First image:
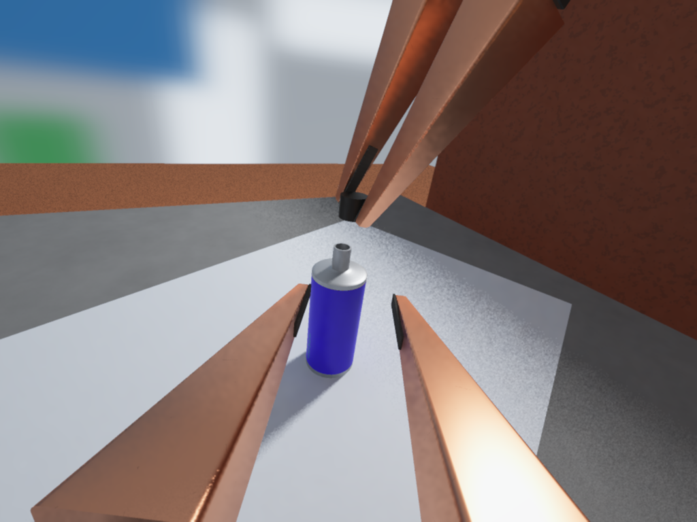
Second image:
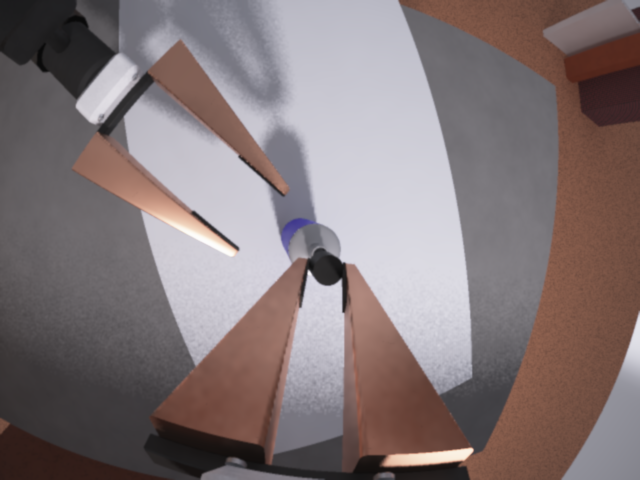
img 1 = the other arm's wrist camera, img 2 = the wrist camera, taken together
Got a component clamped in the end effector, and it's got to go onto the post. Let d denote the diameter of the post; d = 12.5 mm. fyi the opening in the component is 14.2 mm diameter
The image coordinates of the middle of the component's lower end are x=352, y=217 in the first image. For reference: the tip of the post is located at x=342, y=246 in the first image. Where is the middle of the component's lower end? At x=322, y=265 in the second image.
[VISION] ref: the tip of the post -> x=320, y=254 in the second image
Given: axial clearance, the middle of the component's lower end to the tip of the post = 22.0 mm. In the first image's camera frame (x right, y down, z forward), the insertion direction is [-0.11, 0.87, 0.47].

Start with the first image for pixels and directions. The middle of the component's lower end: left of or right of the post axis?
right

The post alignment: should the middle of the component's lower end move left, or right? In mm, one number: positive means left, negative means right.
4

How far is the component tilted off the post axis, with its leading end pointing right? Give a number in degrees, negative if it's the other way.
1
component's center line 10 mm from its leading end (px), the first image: x=353, y=202
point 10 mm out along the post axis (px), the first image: x=344, y=233
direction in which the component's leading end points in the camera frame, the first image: [-0.10, 0.89, 0.45]
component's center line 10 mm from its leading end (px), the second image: x=326, y=268
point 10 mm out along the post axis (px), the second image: x=323, y=257
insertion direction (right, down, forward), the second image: [-0.21, -0.10, 0.97]
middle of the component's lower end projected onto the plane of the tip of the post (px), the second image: x=316, y=258
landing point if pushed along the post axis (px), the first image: x=348, y=247
